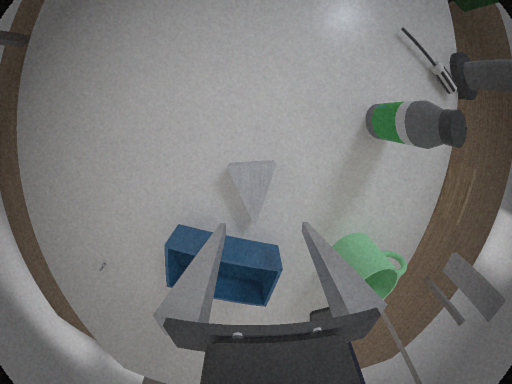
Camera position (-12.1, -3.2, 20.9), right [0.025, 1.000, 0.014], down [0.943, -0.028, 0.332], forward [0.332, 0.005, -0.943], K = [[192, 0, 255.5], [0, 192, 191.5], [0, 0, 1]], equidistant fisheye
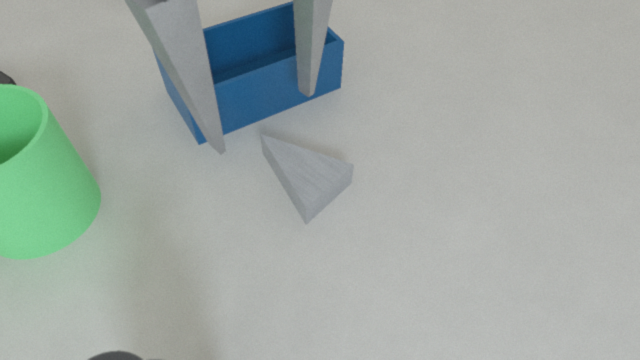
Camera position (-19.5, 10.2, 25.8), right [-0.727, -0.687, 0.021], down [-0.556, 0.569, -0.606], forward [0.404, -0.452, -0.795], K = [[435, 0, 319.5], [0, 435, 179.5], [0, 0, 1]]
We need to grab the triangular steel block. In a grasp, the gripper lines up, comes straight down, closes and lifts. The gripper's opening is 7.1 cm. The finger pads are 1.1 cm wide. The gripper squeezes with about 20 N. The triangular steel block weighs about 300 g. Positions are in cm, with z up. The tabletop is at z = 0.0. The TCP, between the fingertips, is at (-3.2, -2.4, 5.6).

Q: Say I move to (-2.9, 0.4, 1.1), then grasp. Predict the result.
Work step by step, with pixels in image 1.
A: Open fingertips: (255, 209) and (316, 208)
Their height above the table: 1.1 cm
Way in: a finger hits the triangular steel block at (252, 216).
Answer: A finger hits the triangular steel block on the way in.

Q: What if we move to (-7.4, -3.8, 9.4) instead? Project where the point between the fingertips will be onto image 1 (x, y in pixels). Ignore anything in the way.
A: (245, 201)

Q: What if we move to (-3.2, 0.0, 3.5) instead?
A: (287, 215)

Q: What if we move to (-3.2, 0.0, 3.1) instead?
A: (285, 214)
